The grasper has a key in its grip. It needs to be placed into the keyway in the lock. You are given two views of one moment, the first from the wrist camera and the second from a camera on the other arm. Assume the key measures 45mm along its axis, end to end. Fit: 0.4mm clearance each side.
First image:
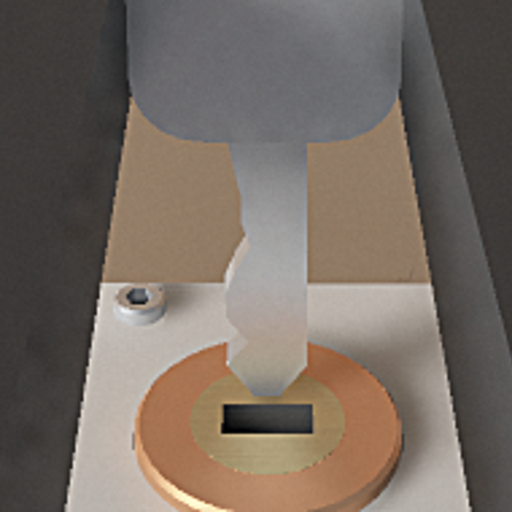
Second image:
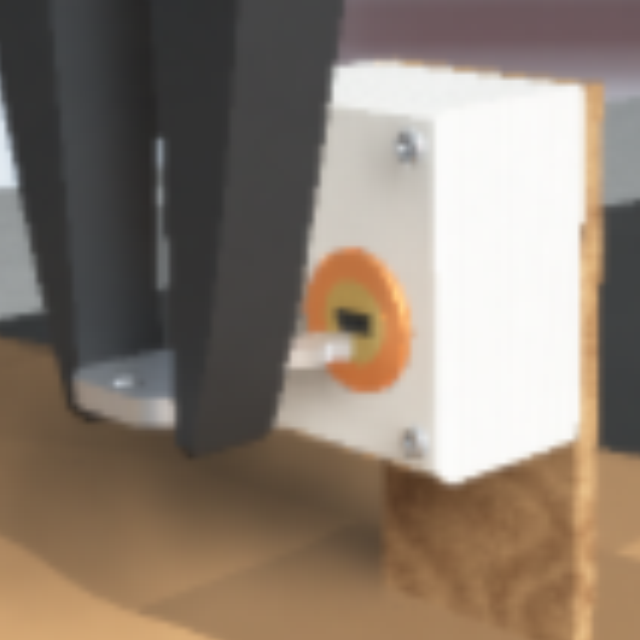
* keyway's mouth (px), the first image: (267, 419)
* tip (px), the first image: (266, 385)
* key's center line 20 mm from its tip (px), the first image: (265, 171)
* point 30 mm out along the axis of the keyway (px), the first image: (264, 82)
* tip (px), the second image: (349, 341)
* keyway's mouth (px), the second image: (353, 322)
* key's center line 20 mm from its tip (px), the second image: (245, 367)
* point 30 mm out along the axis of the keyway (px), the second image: (195, 364)
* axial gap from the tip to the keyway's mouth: 1.1 mm
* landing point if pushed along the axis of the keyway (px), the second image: (354, 340)
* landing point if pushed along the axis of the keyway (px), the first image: (266, 396)

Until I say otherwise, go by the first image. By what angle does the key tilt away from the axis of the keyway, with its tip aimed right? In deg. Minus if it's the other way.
-0.1

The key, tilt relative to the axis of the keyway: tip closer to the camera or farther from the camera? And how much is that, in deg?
1.2 deg farther

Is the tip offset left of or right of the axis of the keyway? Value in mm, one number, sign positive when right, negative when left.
-0.1

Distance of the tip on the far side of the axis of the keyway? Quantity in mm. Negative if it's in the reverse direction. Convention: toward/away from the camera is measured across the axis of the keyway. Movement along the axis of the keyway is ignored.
2.8

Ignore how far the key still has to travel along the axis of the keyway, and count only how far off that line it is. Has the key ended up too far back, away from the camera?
Yes

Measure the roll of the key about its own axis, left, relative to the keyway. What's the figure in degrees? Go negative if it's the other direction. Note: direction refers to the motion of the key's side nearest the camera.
0.0
